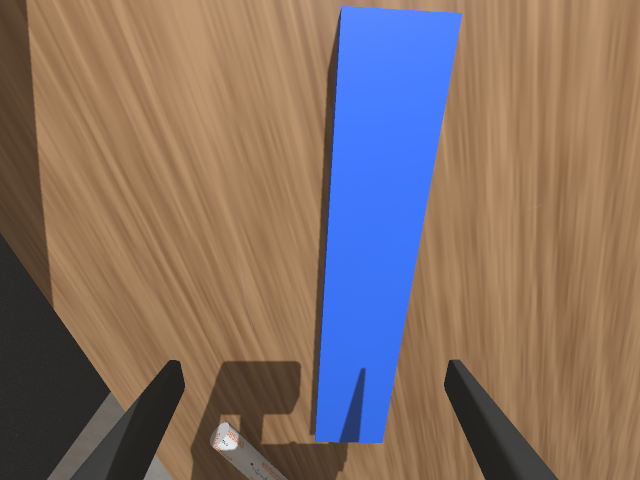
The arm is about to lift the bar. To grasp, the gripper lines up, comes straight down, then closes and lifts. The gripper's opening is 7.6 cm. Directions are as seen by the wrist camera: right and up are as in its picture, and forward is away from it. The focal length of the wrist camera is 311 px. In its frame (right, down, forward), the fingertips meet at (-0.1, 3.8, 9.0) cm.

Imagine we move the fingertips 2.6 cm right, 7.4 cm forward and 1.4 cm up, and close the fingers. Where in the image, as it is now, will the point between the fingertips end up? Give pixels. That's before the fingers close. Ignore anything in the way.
(367, 287)

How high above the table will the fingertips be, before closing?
1.5 cm

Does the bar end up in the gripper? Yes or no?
Yes
